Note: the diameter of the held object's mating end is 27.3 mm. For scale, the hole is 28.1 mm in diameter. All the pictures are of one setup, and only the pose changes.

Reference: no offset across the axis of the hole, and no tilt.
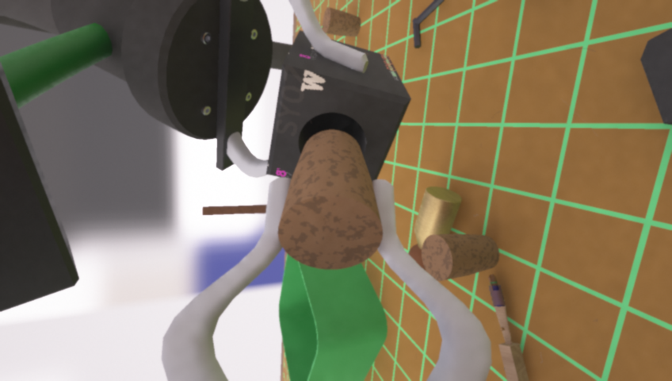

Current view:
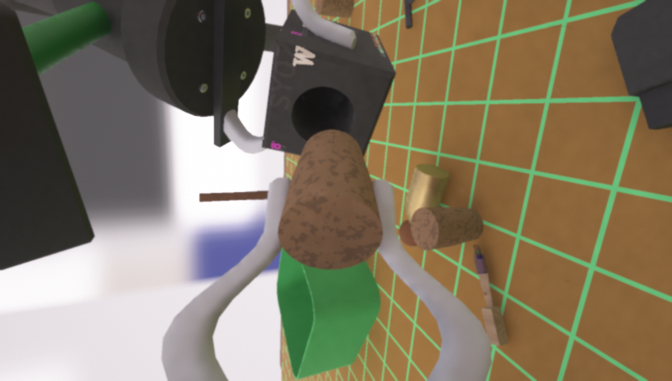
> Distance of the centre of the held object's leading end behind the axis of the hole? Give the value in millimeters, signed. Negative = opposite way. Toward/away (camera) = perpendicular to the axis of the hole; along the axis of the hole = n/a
4

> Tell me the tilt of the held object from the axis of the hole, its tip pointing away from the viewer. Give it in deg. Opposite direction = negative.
2

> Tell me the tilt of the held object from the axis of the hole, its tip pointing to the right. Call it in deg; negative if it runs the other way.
1

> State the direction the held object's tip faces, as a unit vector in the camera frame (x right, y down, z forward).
[0.00, -0.61, 0.79]

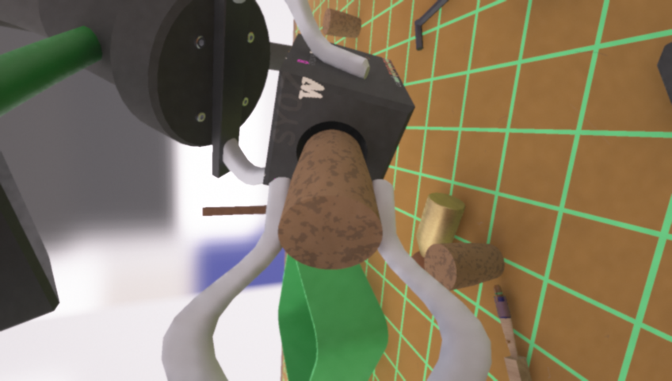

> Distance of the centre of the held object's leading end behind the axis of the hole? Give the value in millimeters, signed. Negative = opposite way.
0

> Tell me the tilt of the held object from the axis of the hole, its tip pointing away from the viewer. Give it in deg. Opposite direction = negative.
0

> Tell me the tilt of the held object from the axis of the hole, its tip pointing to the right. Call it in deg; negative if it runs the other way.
0

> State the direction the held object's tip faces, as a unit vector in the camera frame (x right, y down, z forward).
[0.00, -0.61, 0.79]

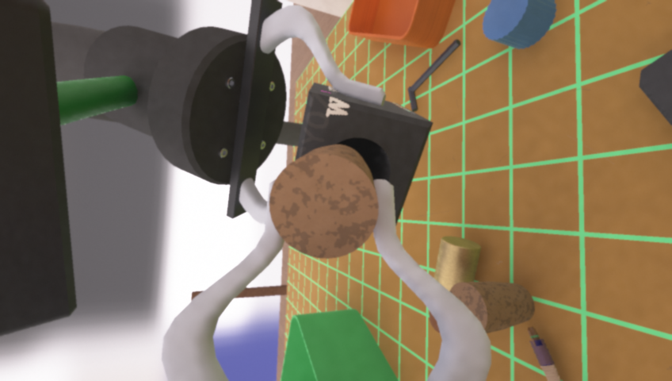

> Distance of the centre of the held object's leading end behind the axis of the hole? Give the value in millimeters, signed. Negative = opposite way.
-2

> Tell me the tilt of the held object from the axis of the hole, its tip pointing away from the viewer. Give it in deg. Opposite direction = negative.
8

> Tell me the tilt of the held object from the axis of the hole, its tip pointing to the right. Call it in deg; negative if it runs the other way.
6

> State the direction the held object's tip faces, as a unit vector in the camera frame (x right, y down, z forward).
[0.10, -0.27, 0.96]

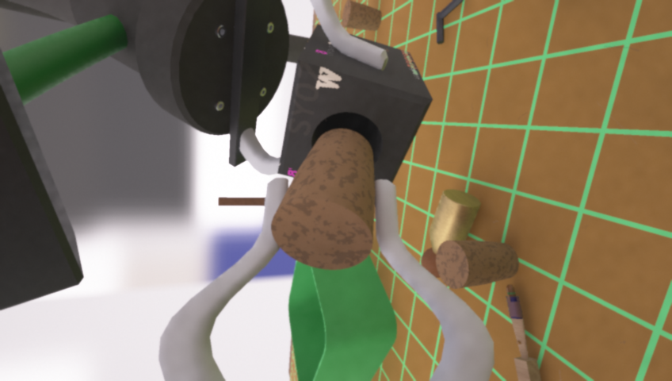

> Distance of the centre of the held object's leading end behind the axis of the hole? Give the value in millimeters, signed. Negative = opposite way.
2

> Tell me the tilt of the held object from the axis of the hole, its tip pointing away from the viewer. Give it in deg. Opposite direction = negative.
-2

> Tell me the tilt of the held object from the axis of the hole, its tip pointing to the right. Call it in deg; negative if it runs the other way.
6

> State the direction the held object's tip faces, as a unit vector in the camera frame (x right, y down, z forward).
[0.17, -0.64, 0.75]

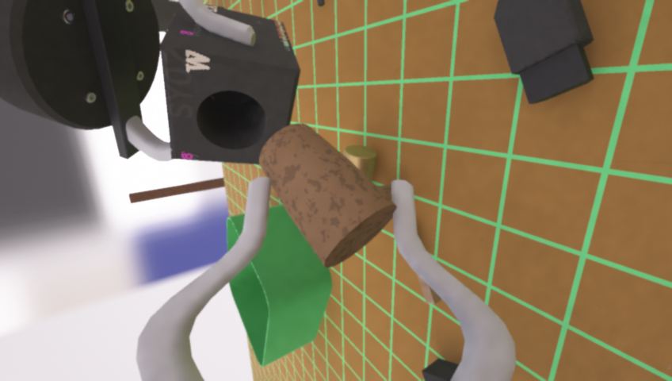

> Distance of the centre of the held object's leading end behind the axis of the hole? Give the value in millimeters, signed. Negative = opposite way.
-4

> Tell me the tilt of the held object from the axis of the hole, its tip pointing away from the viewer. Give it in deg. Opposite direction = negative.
-12

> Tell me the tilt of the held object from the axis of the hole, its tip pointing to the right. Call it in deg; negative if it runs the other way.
-26

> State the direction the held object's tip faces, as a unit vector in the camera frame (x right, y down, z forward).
[-0.61, -0.70, 0.37]

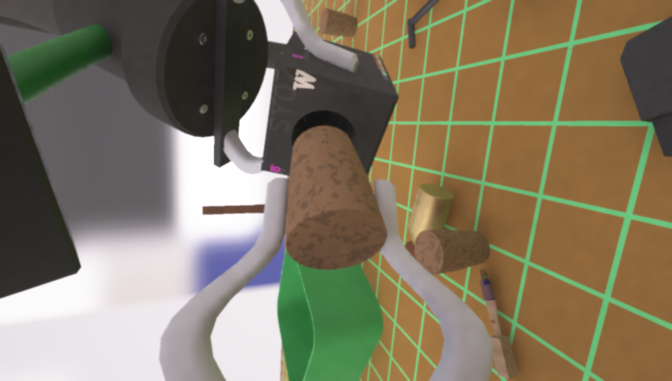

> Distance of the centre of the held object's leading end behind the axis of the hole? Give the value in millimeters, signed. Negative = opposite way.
-4

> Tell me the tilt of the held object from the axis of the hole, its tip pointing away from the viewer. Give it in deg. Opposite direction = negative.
-7

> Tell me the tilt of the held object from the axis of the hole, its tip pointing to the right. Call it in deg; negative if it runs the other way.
-8

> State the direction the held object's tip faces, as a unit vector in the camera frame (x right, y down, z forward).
[-0.13, -0.71, 0.70]
